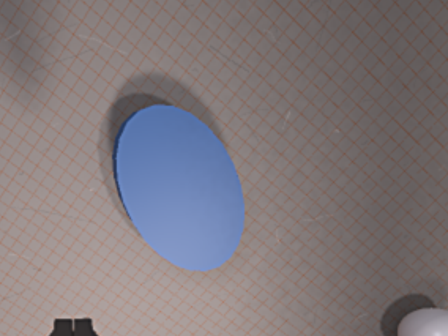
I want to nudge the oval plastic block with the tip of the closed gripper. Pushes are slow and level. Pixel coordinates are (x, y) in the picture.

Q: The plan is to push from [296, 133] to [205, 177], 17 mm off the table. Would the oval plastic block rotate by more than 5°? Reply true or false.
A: false
